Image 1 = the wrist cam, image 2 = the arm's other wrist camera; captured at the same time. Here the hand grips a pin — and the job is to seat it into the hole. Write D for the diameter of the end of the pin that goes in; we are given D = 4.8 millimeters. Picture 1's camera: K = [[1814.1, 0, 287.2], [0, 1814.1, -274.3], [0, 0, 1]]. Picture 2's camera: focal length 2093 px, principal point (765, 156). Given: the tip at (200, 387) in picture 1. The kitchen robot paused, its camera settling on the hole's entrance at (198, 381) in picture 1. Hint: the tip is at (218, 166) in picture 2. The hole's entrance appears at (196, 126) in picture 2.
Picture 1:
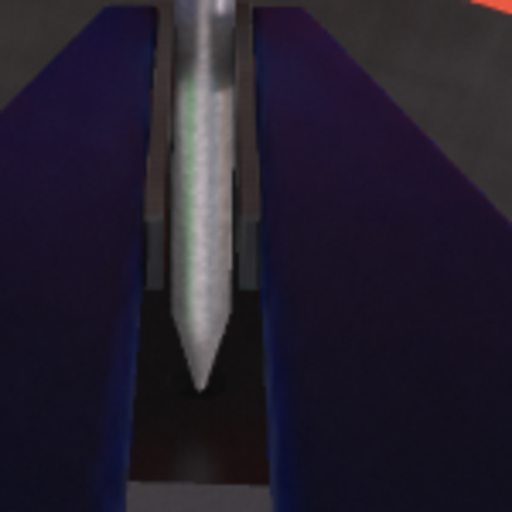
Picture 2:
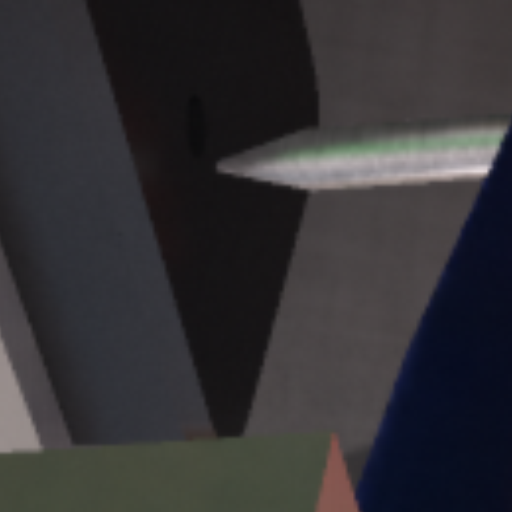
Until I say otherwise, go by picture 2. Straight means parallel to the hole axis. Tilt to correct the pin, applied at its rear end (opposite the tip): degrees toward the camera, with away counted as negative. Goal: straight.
-2°

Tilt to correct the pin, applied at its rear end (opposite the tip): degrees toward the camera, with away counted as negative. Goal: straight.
-2°

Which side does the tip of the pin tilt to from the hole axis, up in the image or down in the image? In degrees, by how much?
Down, 2°

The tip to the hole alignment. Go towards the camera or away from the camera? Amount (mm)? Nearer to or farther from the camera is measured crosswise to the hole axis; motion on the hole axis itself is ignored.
Away, 4.2 mm

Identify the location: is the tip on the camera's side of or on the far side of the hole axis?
Camera's side
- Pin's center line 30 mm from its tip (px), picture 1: (204, 47)
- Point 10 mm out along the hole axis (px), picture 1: (204, 275)
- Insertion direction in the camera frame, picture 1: [-0.06, 0.98, 0.21]
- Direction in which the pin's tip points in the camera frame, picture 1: [-0.02, 0.98, 0.22]
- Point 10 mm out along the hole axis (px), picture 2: (321, 121)
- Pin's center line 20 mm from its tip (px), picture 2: (473, 147)
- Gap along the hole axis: 2.8 mm
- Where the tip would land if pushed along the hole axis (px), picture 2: (182, 167)
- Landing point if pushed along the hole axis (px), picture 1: (198, 417)

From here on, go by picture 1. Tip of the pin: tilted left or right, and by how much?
Right by 2°

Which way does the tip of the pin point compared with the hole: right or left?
Right

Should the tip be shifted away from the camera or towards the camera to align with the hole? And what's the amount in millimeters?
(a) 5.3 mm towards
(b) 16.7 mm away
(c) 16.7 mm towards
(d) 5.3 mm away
d

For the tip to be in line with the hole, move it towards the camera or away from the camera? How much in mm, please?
Away, 5.3 mm
